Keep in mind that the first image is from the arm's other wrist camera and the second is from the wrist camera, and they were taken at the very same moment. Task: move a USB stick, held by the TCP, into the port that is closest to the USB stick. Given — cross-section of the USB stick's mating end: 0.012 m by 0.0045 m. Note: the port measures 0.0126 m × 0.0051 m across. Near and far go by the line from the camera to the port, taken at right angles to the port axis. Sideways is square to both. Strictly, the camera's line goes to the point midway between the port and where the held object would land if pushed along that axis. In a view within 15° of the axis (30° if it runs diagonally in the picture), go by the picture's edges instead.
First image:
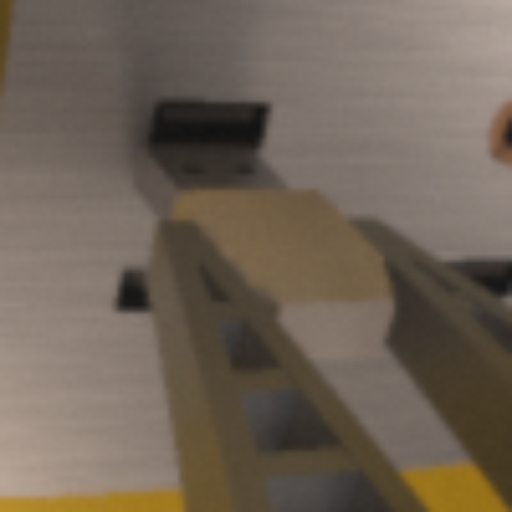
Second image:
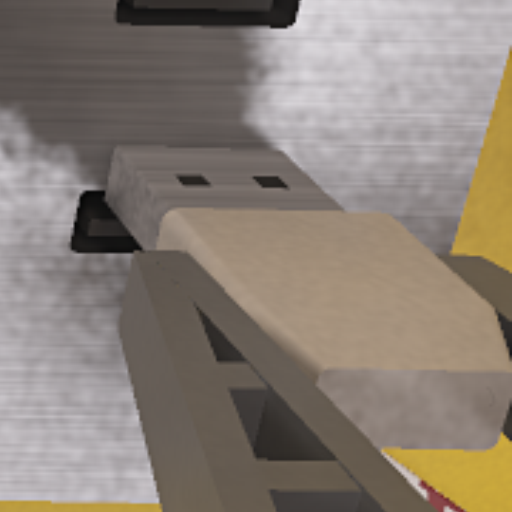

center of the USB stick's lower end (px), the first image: (191,165)
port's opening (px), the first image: (210,126)
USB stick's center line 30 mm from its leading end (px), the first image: (331,329)
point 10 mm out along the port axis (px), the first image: (252,171)
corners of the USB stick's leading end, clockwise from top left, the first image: (139,144), (249,144), (240,186), (131,187)
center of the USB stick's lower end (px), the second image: (191,174)
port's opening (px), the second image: (160,223)
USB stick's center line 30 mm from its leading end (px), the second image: (406,407)
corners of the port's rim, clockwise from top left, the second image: (80,189), (254,193), (239,255), (68,252)
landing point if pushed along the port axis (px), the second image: (190,173)
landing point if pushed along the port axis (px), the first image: (190,164)
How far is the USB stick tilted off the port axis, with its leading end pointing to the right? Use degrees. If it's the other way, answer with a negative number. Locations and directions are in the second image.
1
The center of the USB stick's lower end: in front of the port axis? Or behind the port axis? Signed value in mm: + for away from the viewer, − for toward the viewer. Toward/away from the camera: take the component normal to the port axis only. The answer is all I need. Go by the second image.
-2
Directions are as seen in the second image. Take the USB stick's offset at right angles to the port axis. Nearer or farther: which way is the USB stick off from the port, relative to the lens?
Nearer
